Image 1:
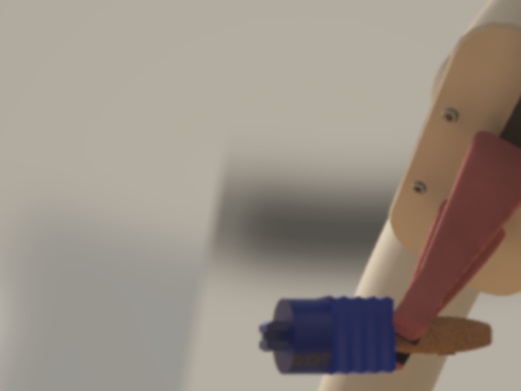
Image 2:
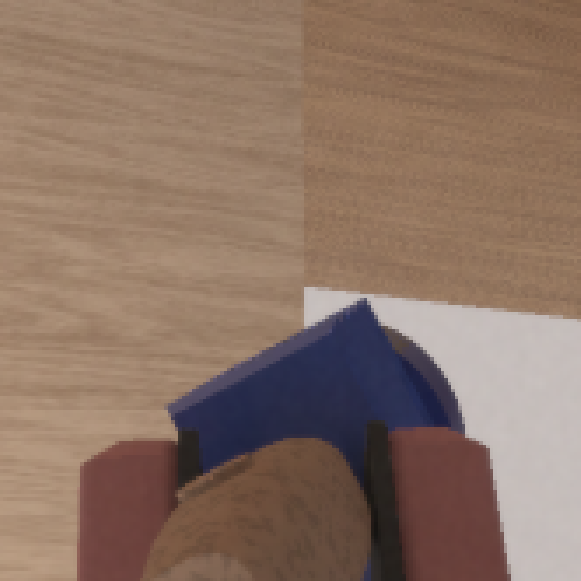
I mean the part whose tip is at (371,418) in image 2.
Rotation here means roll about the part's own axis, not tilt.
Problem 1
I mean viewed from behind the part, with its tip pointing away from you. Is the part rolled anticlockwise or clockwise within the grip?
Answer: anticlockwise
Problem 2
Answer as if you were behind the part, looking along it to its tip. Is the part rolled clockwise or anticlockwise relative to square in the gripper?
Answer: anticlockwise
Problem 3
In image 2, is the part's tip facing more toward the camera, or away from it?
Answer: away
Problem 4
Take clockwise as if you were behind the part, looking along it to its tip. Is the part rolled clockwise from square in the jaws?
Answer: no
